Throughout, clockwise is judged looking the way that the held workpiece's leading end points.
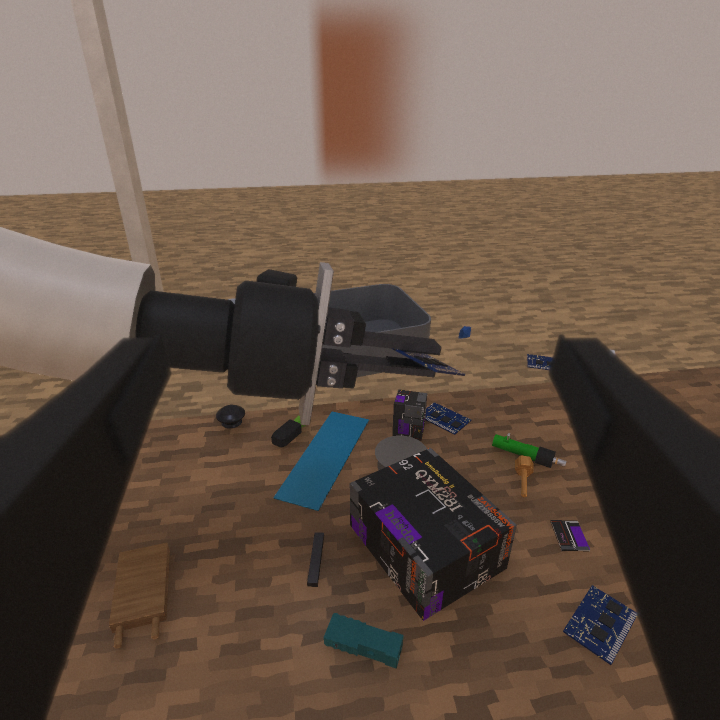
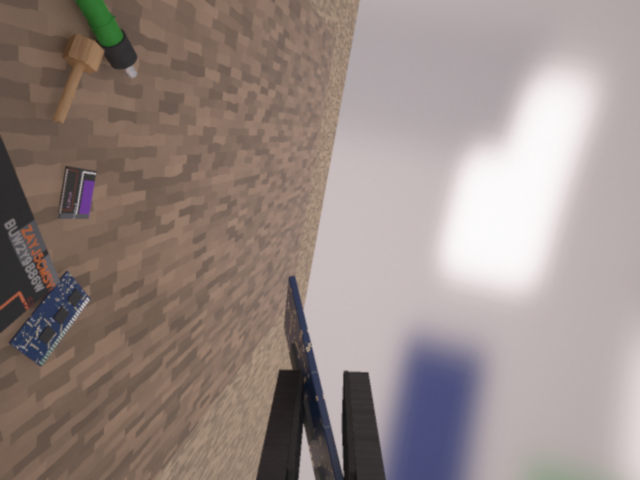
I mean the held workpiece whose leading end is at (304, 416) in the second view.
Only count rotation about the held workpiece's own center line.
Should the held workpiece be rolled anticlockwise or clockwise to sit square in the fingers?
clockwise
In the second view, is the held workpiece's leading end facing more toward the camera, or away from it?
away
